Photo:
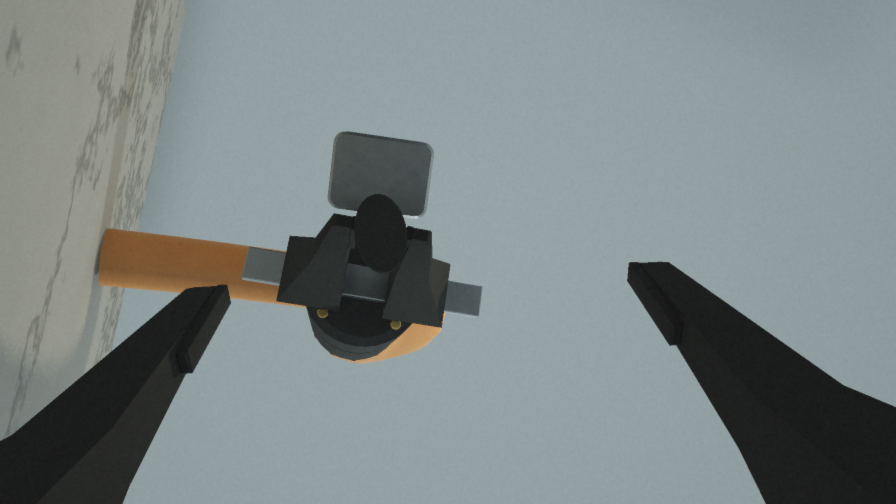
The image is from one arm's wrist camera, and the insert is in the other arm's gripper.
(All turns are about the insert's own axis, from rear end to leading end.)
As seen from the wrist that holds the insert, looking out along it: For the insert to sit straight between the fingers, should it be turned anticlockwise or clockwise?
anticlockwise
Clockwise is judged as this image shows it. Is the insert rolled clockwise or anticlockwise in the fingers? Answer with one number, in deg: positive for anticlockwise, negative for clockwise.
18
